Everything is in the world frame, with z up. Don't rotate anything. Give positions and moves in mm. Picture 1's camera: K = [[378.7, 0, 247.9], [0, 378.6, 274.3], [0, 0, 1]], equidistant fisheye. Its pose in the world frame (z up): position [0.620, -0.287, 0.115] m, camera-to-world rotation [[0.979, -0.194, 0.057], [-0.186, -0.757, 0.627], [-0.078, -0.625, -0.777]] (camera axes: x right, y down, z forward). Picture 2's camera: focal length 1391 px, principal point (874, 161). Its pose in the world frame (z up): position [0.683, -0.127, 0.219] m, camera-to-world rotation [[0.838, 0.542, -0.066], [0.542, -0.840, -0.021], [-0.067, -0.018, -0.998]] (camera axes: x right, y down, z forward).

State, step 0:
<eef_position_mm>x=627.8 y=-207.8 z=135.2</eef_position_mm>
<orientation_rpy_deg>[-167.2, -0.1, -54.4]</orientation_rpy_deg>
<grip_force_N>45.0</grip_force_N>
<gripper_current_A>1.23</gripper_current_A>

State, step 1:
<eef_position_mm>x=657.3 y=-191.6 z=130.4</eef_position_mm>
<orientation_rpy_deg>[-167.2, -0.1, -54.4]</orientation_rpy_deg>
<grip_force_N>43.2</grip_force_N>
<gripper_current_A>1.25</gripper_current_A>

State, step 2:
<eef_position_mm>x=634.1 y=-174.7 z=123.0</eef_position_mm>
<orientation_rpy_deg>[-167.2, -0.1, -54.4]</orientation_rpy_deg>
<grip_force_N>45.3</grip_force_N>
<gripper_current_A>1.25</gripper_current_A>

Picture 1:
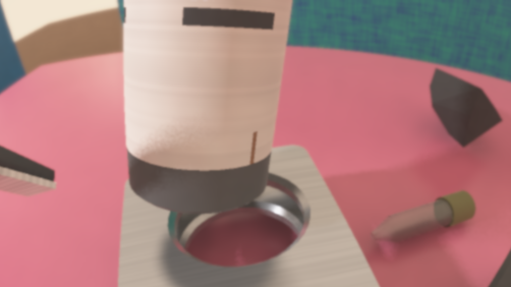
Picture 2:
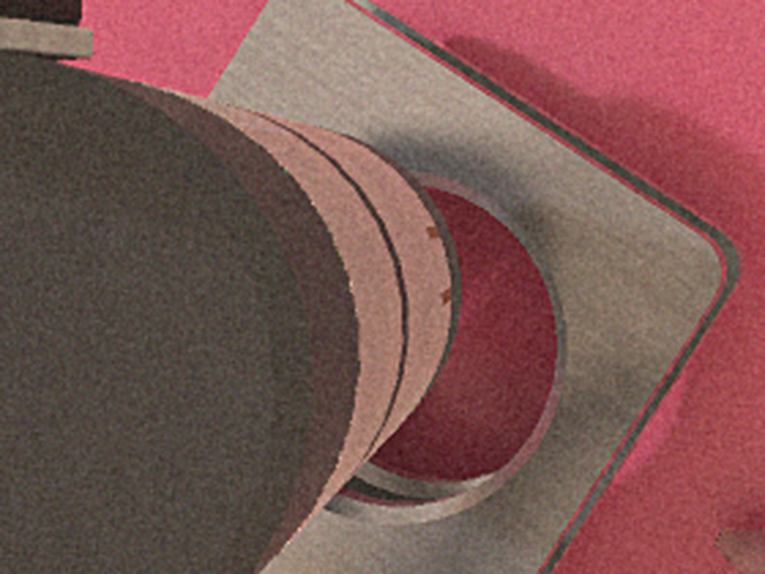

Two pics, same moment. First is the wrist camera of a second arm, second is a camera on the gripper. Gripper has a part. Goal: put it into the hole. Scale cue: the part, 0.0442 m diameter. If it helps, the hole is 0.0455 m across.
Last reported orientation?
[-167.2, -0.1, -54.4]

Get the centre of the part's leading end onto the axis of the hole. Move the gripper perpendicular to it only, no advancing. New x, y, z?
x=645.5 y=-177.2 z=123.0

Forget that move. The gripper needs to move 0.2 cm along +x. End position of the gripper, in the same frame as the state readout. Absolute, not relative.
x=636.1 y=-174.7 z=123.0

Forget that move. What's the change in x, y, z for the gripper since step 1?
x=-23.2 y=16.9 z=-7.4
